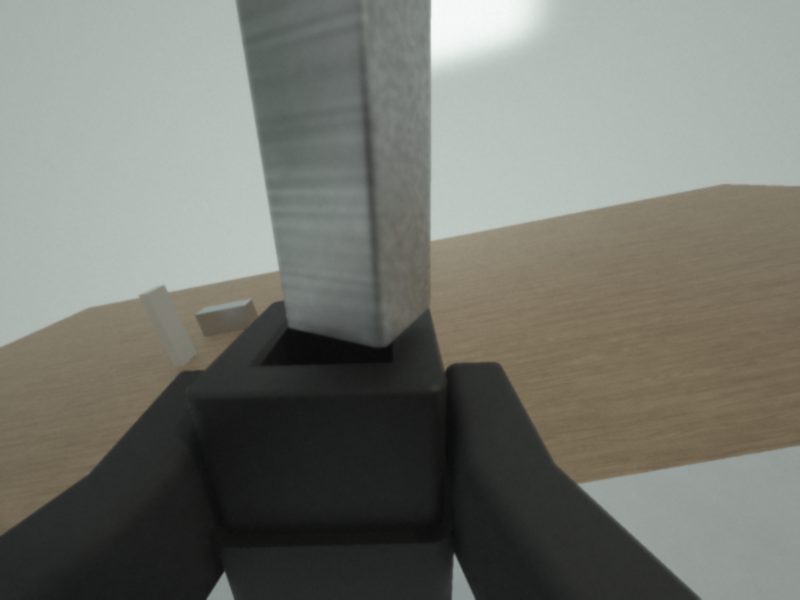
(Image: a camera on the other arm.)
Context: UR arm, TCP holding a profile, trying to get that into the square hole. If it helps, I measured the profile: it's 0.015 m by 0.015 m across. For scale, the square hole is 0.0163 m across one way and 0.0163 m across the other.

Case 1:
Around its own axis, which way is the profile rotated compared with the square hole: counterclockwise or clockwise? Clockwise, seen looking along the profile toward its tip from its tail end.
Clockwise
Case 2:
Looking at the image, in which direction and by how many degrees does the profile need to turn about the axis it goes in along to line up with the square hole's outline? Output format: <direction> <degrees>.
counterclockwise 27
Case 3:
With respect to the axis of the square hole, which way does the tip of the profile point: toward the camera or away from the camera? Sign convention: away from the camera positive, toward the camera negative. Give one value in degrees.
0
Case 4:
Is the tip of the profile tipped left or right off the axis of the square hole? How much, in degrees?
0°
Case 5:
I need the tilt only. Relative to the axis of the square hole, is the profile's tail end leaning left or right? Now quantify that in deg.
0°
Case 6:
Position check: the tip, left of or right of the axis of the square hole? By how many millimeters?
Right, 4 mm
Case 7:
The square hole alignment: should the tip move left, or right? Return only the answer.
Left
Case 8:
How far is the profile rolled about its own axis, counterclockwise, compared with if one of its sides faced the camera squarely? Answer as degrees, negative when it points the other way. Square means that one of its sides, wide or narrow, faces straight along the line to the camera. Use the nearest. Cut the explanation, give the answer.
-34
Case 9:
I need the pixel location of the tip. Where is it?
(363, 314)
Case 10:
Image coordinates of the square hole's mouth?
(336, 331)
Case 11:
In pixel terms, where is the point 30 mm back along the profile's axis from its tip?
(344, 61)
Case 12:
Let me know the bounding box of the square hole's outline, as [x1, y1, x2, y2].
[256, 308, 394, 363]
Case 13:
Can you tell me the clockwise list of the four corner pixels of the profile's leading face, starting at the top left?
(284, 326), (350, 291), (432, 304), (383, 348)
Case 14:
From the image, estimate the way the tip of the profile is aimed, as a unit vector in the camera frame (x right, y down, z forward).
[0.03, 0.94, 0.35]
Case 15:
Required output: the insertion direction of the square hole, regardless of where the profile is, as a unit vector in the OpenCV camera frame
[0.03, 0.94, 0.35]
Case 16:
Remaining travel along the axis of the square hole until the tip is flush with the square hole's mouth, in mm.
2 mm
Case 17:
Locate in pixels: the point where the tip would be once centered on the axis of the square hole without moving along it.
(334, 316)
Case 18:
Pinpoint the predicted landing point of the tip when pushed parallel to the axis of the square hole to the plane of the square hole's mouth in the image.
(364, 330)
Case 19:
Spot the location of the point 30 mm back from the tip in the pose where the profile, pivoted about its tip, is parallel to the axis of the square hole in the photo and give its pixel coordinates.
(344, 61)
